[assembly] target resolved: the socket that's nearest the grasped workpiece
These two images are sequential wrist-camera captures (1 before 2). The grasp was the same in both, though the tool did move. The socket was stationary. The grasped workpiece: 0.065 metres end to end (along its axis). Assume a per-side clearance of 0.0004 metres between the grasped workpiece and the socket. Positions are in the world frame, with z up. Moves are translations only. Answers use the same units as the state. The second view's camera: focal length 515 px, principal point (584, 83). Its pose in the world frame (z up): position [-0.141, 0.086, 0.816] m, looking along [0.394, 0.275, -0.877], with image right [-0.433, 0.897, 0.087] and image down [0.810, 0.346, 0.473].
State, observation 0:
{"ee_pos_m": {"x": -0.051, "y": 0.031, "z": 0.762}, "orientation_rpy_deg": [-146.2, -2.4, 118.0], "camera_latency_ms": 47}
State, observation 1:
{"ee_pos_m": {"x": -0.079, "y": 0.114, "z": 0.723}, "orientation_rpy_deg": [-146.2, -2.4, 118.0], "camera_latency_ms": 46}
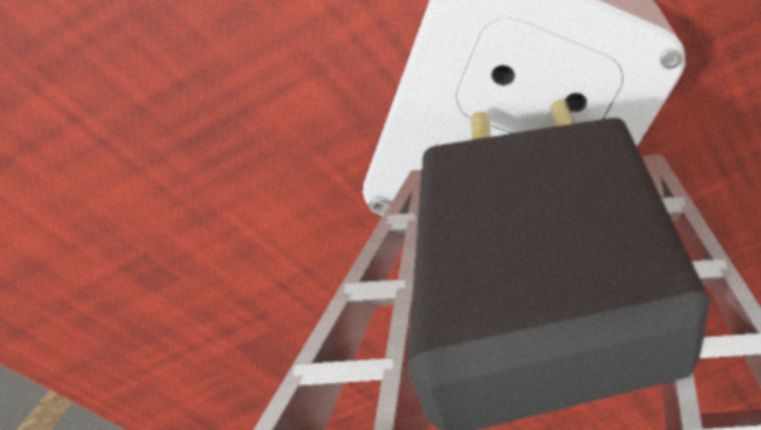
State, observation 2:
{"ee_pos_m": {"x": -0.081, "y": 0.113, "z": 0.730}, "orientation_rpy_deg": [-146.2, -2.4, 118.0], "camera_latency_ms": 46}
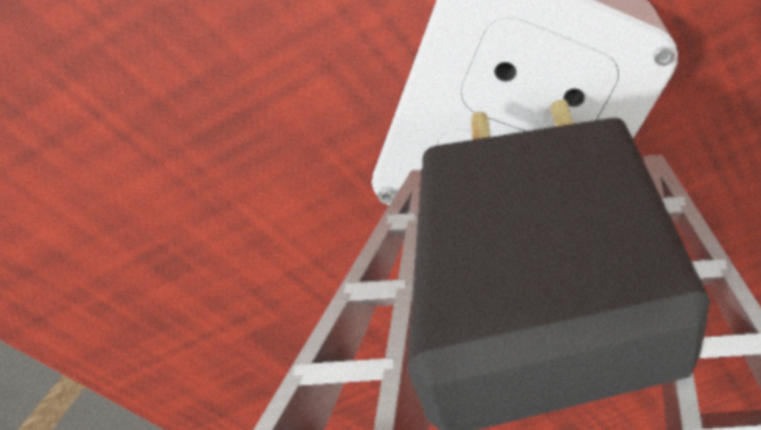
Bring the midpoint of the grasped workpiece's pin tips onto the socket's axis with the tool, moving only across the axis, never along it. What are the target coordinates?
{"x": -0.085, "y": 0.117, "z": 0.730}
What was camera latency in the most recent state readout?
46 ms
